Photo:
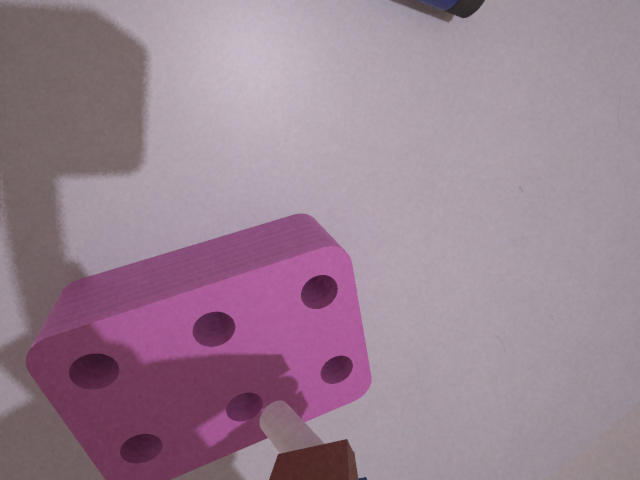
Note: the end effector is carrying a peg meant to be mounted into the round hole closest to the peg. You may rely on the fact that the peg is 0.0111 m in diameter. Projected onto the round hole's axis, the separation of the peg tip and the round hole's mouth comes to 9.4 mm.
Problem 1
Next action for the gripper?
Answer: Tilt the peg's tail end 17 deg left and 7 deg to the far side, pivoting on its tip. Move the peg 8 mm left and 3 mm to the far side. Then guide it straight in.

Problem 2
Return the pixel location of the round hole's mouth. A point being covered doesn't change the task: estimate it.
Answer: (244, 407)

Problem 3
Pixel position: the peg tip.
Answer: (272, 413)

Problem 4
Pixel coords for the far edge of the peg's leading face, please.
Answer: (275, 423)

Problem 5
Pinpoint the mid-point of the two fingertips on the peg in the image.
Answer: (328, 471)

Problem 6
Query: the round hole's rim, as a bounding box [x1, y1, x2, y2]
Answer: [226, 392, 262, 421]

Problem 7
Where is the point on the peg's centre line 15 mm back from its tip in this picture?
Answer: (295, 441)

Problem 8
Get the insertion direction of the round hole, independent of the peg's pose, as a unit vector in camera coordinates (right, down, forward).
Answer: [-0.32, -0.37, 0.87]

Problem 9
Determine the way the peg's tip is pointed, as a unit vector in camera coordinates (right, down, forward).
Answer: [-0.56, -0.18, 0.81]

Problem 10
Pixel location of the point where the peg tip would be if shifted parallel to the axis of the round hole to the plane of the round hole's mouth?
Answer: (266, 393)

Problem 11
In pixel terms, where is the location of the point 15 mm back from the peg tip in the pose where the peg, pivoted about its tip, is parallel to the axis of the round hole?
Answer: (283, 452)
